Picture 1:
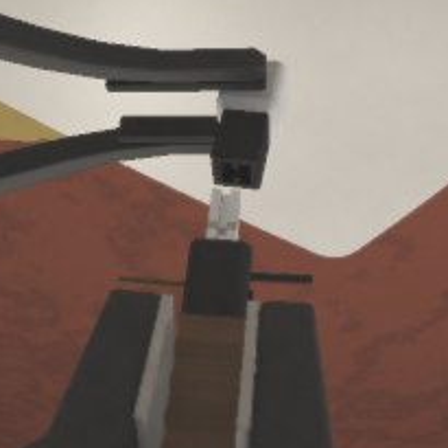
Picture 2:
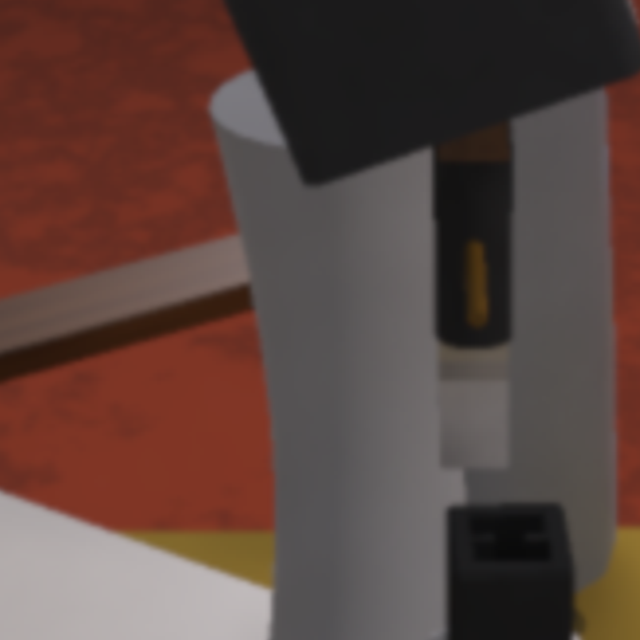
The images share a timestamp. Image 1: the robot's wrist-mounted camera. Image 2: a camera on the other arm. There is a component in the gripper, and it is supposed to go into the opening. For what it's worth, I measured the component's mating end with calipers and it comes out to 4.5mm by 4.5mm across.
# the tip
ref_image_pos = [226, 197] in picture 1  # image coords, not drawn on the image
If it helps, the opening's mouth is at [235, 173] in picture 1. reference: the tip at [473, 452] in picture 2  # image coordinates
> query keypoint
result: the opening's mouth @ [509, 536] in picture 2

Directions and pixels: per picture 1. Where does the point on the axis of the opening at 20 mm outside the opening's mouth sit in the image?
[210, 274]
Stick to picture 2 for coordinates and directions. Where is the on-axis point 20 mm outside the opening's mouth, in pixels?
[513, 282]
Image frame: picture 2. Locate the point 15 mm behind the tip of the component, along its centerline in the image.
[472, 244]
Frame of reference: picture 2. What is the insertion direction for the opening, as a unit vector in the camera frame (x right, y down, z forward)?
[0.03, 0.89, 0.45]
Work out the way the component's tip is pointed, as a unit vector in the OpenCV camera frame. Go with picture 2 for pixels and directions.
[0.03, 0.94, 0.34]
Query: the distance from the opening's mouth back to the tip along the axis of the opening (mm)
6.9
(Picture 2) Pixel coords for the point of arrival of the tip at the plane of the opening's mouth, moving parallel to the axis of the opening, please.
[472, 536]
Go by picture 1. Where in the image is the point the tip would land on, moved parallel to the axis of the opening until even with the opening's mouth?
[234, 164]
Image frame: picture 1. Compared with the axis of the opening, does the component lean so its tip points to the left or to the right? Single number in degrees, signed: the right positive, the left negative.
-6
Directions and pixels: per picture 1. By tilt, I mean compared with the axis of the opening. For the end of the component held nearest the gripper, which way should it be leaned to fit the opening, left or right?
left
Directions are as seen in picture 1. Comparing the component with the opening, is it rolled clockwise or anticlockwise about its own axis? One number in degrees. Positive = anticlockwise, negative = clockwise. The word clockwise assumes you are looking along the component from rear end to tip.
-3
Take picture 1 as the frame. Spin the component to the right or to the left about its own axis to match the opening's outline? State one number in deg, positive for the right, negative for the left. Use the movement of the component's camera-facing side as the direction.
-3
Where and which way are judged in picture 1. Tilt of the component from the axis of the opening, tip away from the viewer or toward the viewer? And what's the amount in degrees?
1° away
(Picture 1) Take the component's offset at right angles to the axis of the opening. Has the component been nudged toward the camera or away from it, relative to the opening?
Toward it
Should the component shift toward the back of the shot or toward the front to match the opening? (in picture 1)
Toward the back
